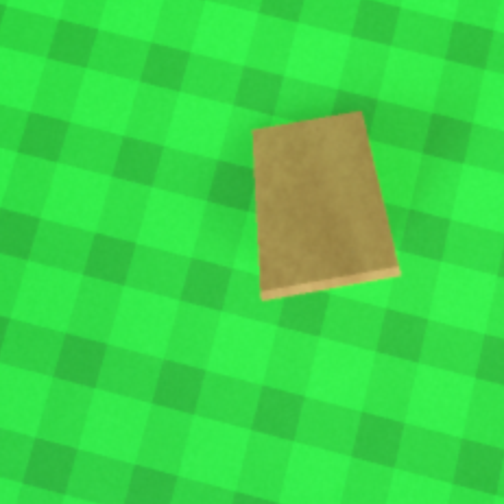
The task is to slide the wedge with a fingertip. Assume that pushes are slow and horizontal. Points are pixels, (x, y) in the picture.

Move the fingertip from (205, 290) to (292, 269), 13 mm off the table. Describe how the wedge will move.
It slides, and turns counterclockwise by about 25° (seen from above).

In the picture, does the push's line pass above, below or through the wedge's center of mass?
Below it

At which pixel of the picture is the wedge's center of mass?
(322, 215)

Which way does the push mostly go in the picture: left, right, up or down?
right
